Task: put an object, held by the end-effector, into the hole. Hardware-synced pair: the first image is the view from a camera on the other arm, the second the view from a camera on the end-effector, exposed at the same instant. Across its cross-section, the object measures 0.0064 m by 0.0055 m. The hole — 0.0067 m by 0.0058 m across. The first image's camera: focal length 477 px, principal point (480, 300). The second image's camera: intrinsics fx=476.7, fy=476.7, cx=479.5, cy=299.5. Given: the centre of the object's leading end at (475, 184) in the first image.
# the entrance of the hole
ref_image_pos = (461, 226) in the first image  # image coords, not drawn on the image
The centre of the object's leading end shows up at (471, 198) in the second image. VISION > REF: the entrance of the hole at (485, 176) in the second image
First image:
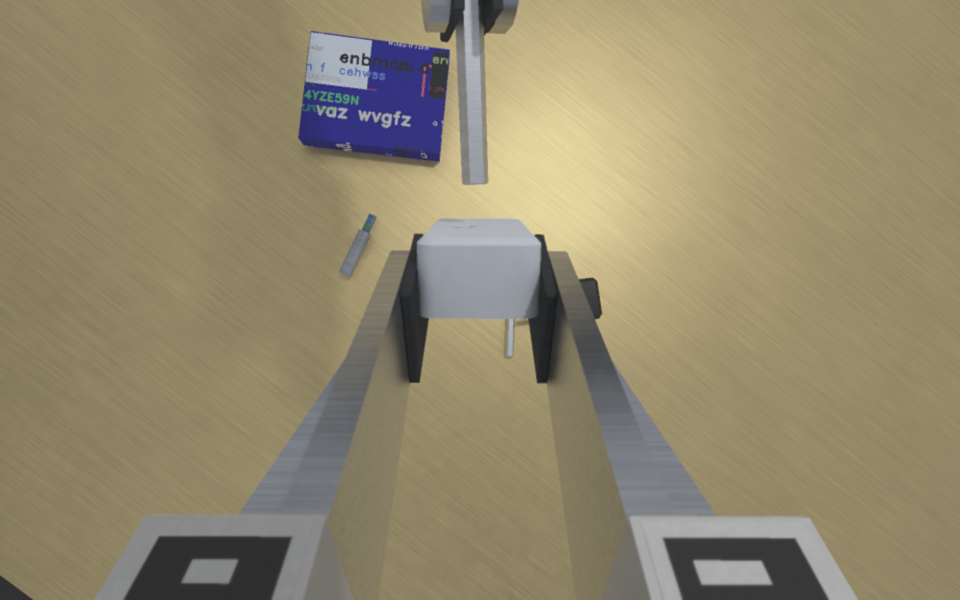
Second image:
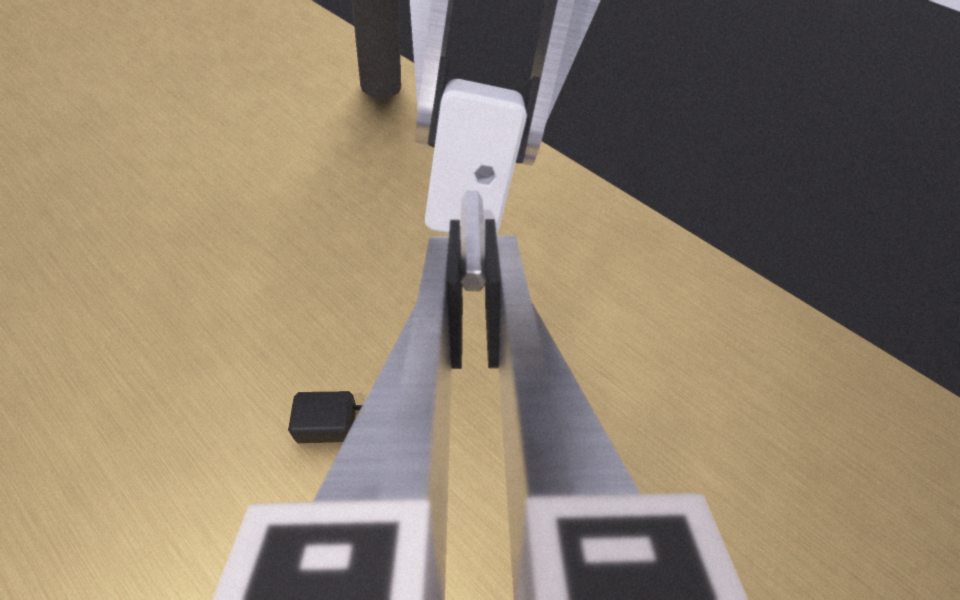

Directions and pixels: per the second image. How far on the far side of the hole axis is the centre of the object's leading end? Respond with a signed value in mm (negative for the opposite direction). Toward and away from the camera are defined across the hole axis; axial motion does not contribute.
+3.3
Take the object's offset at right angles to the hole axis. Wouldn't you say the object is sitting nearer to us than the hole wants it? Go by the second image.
No
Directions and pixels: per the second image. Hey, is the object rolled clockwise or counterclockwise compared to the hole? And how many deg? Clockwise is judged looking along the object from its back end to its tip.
counterclockwise, 9 deg
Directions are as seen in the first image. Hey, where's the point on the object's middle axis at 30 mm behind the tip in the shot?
(470, 46)
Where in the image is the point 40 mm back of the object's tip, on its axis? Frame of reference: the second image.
(473, 274)
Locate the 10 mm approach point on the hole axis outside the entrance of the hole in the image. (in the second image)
(484, 189)
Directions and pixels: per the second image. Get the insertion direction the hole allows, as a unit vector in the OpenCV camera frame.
[0.02, -0.59, 0.81]
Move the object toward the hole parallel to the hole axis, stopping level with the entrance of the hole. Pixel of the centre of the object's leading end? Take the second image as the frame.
(472, 185)
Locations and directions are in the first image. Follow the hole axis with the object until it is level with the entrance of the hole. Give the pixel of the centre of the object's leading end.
(475, 224)
